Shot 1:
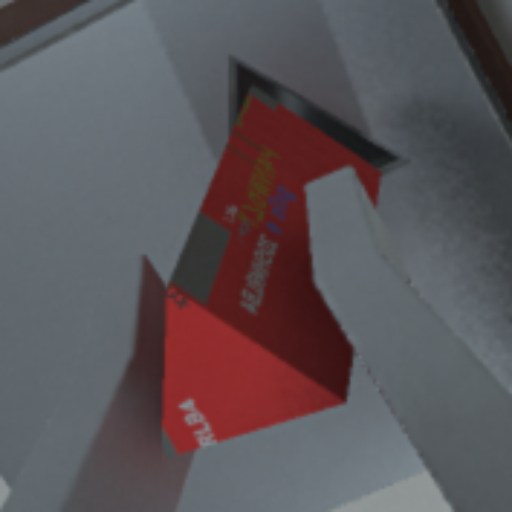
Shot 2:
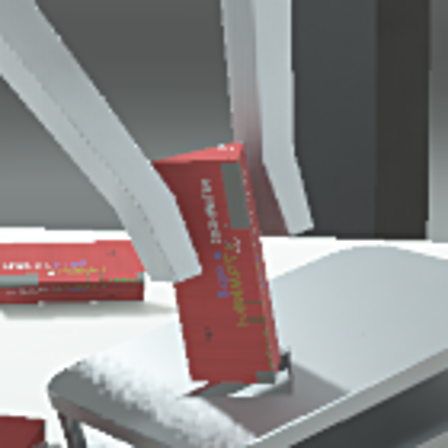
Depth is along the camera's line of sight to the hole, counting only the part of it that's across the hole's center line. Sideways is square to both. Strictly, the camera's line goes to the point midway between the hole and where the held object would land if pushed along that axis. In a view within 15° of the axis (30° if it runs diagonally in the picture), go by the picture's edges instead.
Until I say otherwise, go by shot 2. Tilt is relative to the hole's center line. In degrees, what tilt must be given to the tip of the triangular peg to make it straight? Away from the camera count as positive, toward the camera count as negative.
+4°

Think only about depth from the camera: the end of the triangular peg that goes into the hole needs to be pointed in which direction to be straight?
Away from the camera

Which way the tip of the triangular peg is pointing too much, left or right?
It points too much to the left.

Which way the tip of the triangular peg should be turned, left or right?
It should be turned to the right.

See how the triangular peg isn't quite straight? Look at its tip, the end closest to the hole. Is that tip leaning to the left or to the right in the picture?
Left
